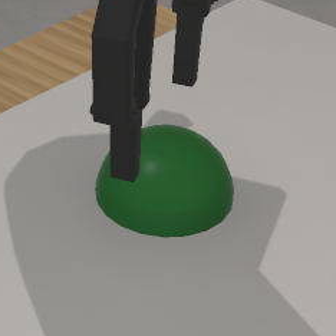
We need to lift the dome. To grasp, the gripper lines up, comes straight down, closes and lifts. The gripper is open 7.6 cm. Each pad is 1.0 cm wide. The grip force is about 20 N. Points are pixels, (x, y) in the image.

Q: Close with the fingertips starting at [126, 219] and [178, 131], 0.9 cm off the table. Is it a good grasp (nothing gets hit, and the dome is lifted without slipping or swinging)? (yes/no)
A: yes
